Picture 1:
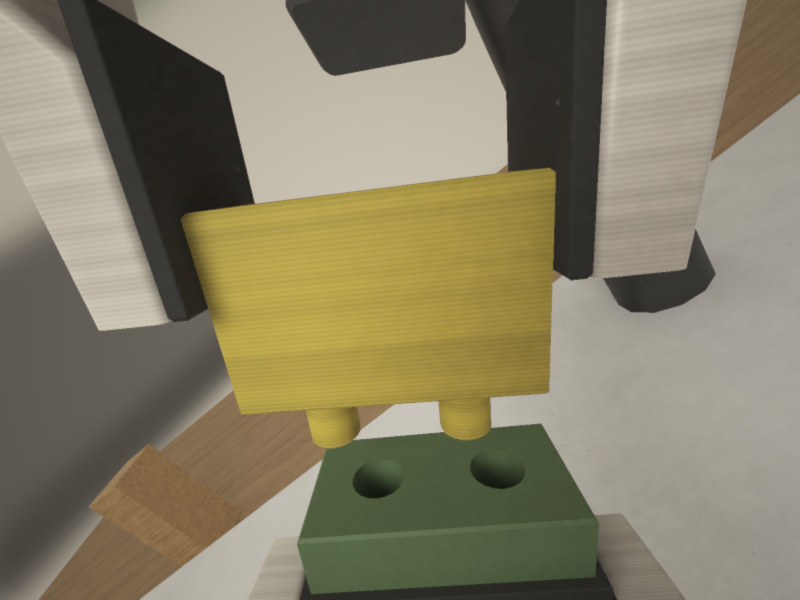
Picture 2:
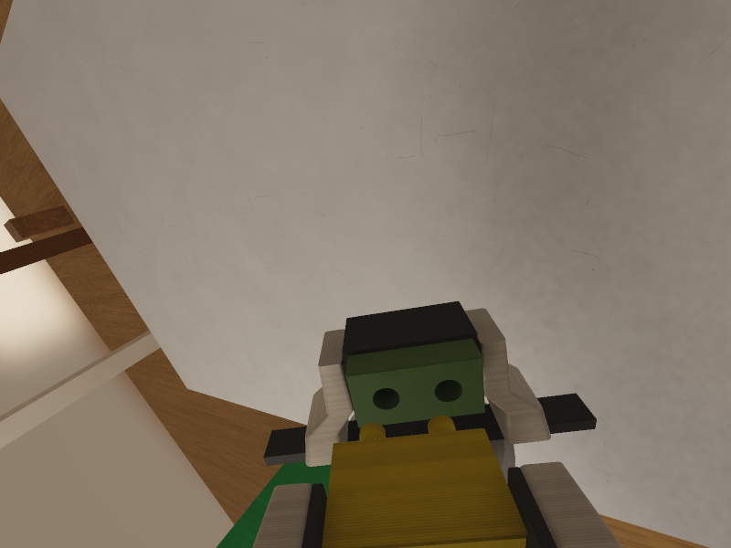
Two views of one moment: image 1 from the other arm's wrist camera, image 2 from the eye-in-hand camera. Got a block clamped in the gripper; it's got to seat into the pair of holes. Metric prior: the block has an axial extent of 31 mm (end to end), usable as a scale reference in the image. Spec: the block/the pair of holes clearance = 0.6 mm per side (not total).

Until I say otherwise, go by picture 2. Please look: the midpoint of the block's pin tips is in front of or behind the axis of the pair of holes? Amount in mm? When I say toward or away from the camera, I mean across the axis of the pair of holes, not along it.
behind, 1.8 mm
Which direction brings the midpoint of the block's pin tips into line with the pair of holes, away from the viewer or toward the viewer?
toward
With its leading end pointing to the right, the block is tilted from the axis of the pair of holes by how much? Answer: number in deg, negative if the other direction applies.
0
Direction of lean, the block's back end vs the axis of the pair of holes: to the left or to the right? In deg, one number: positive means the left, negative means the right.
0
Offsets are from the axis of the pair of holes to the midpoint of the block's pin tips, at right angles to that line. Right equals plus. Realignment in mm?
4.2 mm
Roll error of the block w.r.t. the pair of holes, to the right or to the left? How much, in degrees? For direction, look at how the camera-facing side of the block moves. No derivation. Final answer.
right, 2 deg
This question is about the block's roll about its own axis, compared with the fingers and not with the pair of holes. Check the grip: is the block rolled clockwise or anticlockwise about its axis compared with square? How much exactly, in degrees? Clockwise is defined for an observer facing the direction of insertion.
0 deg
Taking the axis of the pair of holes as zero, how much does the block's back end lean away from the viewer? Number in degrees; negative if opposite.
1
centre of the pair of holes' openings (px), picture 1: (437, 472)
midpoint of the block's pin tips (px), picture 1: (400, 430)
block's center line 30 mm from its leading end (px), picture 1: (369, 199)
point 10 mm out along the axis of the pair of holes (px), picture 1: (430, 415)
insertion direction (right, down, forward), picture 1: [0.13, 0.94, 0.32]
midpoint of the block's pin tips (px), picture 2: (406, 427)
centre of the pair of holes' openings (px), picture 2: (417, 395)
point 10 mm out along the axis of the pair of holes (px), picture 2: (422, 422)
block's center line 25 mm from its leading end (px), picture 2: (420, 530)
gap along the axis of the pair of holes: 9.2 mm
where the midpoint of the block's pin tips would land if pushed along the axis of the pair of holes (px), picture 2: (402, 402)
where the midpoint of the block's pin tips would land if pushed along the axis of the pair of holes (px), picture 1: (408, 484)
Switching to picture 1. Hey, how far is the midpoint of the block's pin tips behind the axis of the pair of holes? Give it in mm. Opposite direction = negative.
-1.6
